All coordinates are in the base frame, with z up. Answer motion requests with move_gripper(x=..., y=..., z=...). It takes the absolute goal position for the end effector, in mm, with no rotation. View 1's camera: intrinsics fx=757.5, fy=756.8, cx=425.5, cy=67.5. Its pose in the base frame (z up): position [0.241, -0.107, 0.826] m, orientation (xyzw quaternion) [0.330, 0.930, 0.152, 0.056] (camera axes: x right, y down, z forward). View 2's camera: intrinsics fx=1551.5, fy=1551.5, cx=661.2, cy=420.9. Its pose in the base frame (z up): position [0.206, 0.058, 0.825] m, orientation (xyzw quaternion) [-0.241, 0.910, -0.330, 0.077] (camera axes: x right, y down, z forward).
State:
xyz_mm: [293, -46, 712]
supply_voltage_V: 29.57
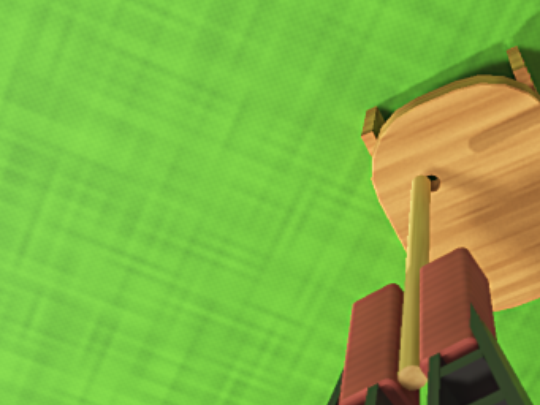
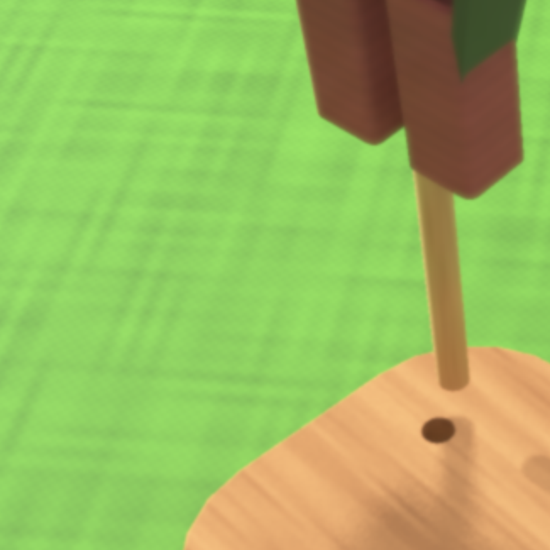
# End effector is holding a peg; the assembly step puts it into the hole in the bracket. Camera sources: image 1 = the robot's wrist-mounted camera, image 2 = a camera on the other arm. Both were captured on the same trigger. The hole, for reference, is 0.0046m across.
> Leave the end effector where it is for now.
move_gripper(x=293, y=-46, z=712)
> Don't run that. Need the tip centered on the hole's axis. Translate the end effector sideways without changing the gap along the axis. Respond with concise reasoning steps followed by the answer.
Now at [293, -46, 712]
Move by [0, 4, 0]
x: 293 + 0 = 293
y: -46 + 4 = -42
z: 712 + 0 = 712
Final answer: move_gripper(x=293, y=-42, z=712)
